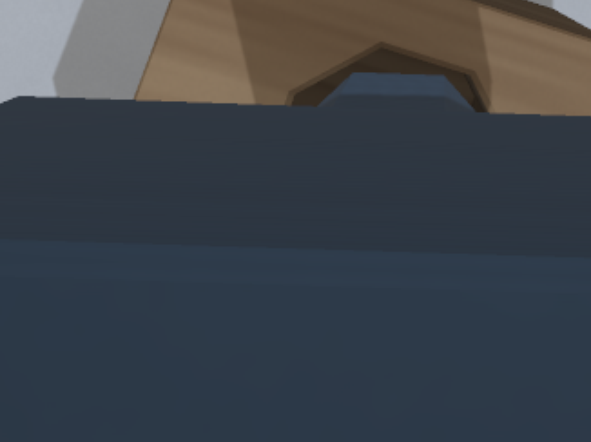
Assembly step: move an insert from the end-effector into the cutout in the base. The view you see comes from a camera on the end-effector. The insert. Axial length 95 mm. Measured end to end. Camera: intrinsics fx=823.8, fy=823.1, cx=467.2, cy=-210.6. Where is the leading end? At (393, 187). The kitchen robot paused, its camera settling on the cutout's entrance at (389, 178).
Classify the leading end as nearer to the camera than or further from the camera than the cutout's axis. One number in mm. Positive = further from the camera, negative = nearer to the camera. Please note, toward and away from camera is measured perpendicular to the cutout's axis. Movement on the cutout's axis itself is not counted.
-0.4
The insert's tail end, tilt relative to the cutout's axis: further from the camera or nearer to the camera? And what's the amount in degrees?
nearer, 2.6 deg
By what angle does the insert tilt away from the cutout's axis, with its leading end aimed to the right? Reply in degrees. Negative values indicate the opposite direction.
5.3
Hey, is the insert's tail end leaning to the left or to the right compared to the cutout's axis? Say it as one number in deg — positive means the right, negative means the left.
-5.3
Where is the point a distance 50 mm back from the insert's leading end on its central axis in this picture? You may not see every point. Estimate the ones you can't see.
(360, 362)
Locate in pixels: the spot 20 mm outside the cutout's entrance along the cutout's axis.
(395, 228)
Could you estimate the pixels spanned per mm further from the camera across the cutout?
6.7
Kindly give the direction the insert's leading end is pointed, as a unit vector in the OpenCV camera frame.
[-0.03, 0.17, 0.99]
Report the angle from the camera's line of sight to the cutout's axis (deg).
17.6 deg
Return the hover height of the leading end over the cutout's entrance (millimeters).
5.6 mm
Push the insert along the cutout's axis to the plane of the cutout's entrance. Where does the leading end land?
(391, 175)
